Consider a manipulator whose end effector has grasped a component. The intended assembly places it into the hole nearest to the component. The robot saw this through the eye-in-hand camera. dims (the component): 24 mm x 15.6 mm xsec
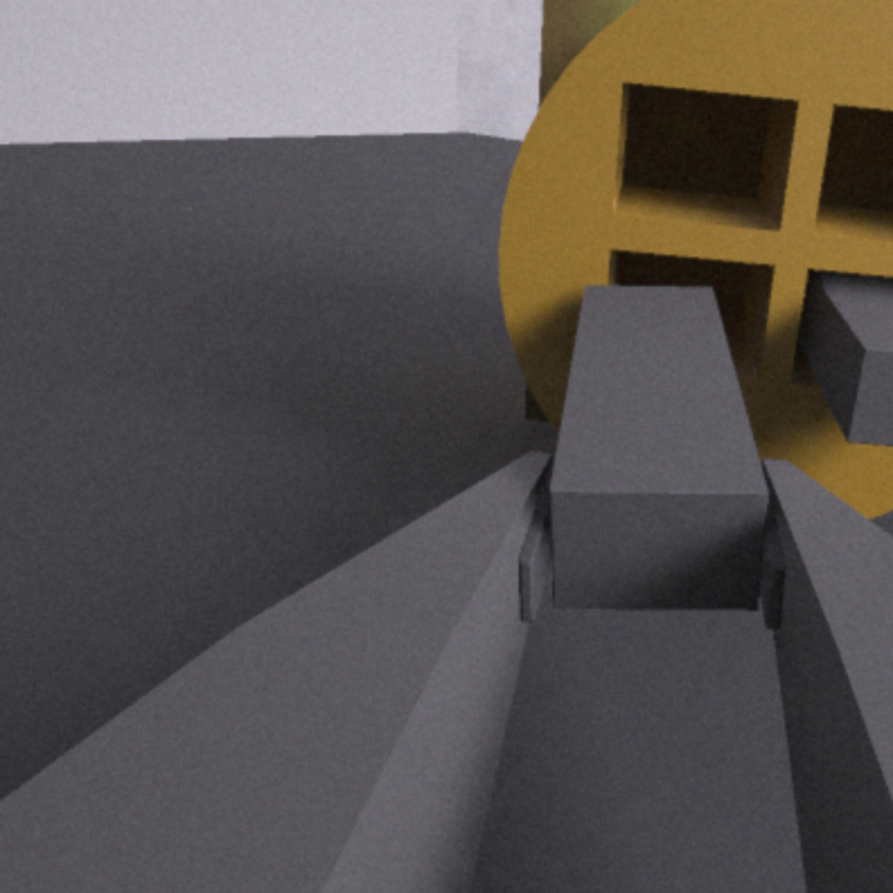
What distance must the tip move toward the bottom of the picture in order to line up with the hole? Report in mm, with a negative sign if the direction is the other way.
-2

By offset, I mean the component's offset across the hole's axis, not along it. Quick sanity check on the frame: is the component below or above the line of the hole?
Below

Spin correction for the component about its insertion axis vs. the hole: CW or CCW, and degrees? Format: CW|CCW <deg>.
CW 4.1

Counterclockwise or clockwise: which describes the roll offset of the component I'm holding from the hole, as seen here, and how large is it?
Counterclockwise, 4.1°.

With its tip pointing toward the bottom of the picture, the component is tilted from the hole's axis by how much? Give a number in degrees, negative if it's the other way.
-2.5

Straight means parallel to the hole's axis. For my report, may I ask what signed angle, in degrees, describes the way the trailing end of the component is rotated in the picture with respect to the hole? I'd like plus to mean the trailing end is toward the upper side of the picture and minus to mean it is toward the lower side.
-2.5°

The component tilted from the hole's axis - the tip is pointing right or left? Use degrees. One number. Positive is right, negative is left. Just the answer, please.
-1.4

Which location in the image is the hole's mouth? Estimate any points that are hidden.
(686, 316)

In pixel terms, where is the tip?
(648, 326)

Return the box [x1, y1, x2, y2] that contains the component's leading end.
[585, 284, 712, 365]

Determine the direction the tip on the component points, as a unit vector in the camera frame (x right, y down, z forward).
[-0.02, -0.45, 0.89]

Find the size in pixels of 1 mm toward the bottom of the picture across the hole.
5.1

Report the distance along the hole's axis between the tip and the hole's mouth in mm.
Can't tell exactly when looking along the axis: probably 0 to 4 mm. A side view would settle it.

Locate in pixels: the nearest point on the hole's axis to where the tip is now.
(686, 317)

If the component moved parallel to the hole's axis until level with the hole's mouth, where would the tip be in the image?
(648, 324)
